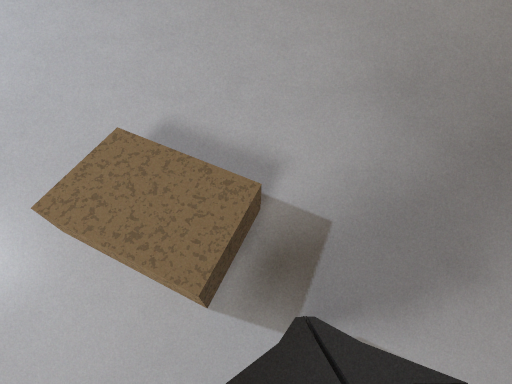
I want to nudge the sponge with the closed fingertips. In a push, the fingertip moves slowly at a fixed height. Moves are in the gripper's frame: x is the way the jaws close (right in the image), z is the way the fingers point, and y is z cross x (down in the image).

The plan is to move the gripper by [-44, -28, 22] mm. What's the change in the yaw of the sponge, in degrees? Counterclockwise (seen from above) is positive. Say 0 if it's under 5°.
0

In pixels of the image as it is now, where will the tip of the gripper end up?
[207, 251]

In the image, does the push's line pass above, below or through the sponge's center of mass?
Through it
